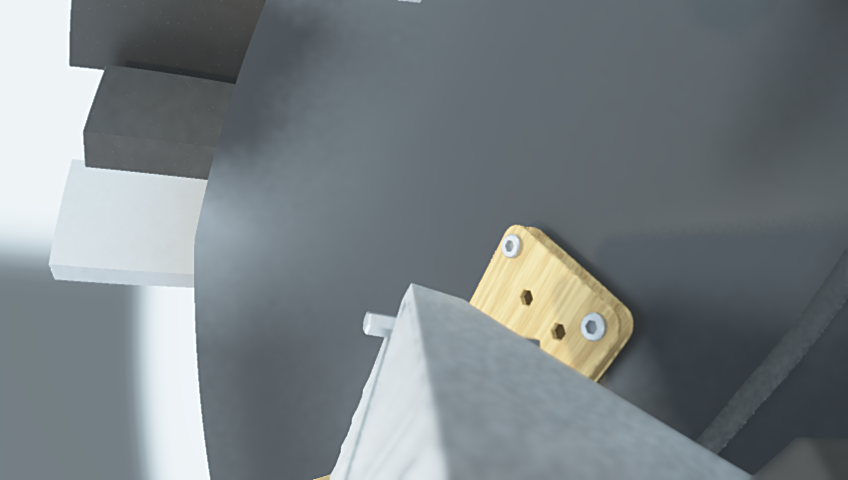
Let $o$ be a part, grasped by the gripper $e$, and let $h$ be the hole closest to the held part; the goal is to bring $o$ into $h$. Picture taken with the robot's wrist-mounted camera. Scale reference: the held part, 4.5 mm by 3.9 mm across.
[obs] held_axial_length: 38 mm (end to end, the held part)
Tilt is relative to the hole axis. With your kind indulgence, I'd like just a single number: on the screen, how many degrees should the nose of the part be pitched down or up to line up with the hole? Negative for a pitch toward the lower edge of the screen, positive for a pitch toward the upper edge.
+12°
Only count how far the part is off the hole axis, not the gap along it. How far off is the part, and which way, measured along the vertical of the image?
2.8 mm toward the bottom
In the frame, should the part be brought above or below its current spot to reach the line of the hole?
Above
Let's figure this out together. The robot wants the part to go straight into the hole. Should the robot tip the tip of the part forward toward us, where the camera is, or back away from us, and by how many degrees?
Back away from us, 12 degrees.
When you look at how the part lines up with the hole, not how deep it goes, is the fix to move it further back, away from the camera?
Yes
